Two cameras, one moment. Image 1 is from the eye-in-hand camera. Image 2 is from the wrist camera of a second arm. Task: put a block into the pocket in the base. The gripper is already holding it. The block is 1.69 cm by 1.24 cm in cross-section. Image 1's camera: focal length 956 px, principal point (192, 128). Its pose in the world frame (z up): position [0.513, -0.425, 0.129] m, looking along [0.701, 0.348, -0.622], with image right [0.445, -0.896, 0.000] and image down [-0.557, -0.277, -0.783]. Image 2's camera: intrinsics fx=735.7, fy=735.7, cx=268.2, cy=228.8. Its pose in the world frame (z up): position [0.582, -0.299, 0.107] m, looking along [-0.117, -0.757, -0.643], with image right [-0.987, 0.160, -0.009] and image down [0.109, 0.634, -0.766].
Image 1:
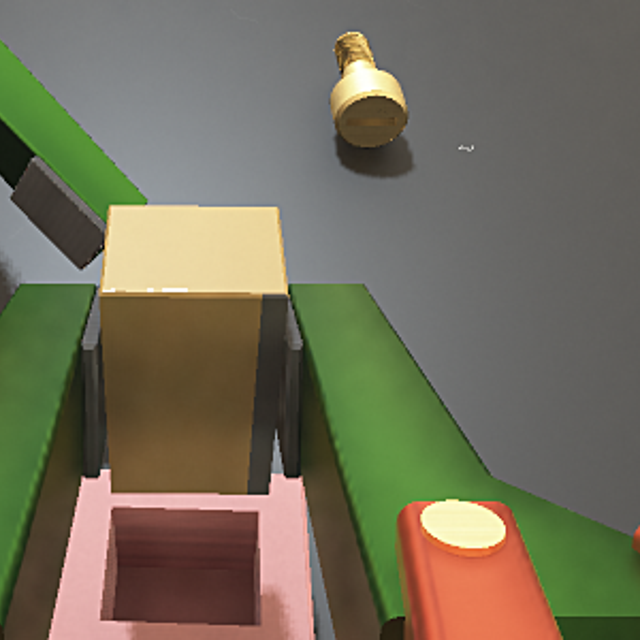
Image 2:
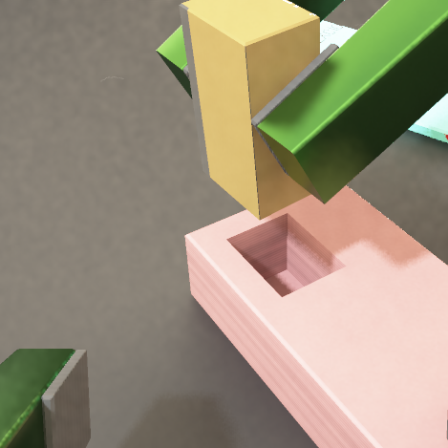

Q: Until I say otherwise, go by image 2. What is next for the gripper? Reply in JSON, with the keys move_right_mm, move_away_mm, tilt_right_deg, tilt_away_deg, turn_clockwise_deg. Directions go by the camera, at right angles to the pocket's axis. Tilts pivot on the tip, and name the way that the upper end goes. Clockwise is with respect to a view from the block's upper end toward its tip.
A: {"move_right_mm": 4.1, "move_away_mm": 1.8, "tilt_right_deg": 3, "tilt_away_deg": 1, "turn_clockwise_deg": 2}
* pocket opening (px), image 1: (182, 563)
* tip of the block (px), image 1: (190, 446)
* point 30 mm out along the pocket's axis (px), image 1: (181, 414)
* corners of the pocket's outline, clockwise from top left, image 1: (111, 506), (258, 511), (261, 626), (99, 620)
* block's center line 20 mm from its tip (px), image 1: (192, 322)
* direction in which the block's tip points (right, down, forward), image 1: [-0.01, 0.81, 0.58]
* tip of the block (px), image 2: (261, 181)
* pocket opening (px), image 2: (284, 252)
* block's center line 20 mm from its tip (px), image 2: (252, 74)
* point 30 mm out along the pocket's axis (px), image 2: (285, 110)
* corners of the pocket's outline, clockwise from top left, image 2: (226, 239), (287, 212), (346, 266), (281, 297)
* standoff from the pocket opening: 17.7 mm
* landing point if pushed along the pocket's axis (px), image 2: (262, 259)
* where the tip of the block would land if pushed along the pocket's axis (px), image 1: (190, 528)
